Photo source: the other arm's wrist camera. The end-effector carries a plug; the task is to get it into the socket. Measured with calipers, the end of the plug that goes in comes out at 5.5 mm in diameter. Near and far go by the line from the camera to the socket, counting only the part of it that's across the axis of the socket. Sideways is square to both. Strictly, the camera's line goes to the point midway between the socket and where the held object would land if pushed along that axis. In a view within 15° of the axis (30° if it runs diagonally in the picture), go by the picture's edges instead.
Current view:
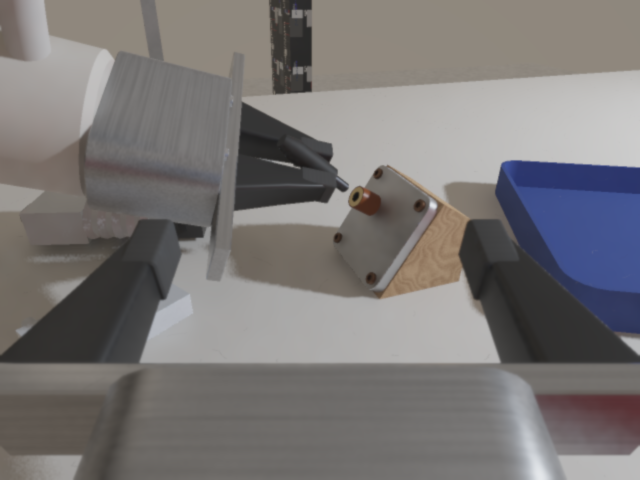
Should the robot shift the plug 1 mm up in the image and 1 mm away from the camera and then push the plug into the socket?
No. That move goes the wrong way. Swing the plug's back end 9° down in the image, pivoting on its tip. Shift the plug 1 mm down in the image and 1 mm away from the camera. Then slide it straight in.

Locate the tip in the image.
(346, 188)

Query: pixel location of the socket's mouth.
(355, 196)

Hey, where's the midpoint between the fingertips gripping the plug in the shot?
(329, 173)

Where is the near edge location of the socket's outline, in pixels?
(358, 198)

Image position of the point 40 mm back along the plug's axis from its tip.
(285, 143)

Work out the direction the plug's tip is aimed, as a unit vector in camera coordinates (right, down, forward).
[0.72, 0.46, 0.52]

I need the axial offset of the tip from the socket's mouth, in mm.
8 mm

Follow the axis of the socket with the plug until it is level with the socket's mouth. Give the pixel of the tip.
(357, 194)
